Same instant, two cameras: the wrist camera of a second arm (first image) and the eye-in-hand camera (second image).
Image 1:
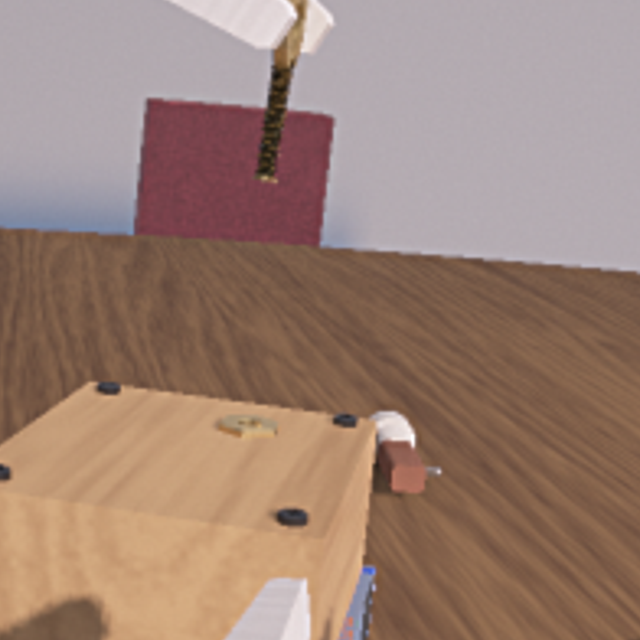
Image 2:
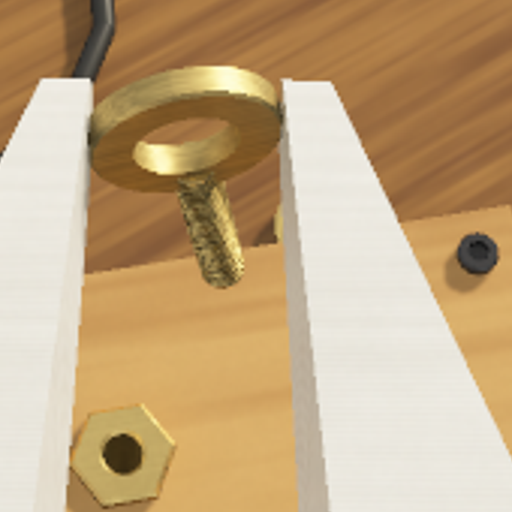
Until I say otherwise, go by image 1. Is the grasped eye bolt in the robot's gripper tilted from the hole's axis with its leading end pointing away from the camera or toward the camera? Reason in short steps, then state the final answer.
If it were straight, the grasped eye bolt would be seen about 85° from end-on
It's seen about 92° from end-on
Its top leans 92 - 85 = 7° away from the camera, so its leading end points toward the camera
=> toward

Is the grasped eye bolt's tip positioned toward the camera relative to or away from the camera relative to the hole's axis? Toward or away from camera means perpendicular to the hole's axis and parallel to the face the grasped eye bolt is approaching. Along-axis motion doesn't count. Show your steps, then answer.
Image 1: leading end at (264, 180), hole at (249, 421)
Image 2: leading end at (223, 268), hole at (122, 452)
Let g be the gap along the axis, d the offset away from image 1's camera, and s the offset to the right in image 1
s ≈ -1.4 mm
In image 1 it looks 39.4 mm out along the axis: 0.96 g + 0.27 d = 39.4
In image 2 it looks 10.0 mm across the axis (right is positive): -0.96 d - 0.27 s = 10.0
Solving: g = 43.9 mm, d = -10.0 mm
=> toward

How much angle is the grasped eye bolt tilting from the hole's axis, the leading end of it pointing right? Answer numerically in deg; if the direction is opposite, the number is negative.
-3

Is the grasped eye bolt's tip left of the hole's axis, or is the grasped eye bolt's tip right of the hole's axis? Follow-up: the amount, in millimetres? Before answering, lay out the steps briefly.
Leading end at (264, 180), hole at (249, 421)
Gap along the axis ≈ 43.8 mm
Pushed straight in, it lands at (240, 437)
Its miss has a component of 8.1 px left
Scale that way ≈ 5.72 px/mm
Offset = 8.1 / 5.72 = 1.4 mm
=> left, 1.4 mm
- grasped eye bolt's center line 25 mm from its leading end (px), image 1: (289, 31)
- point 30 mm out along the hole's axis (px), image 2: (114, 350)
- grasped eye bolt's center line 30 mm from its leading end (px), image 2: (177, 107)
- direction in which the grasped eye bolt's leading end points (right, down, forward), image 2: [0.13, 0.58, 0.80]
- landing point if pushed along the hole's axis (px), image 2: (214, 431)
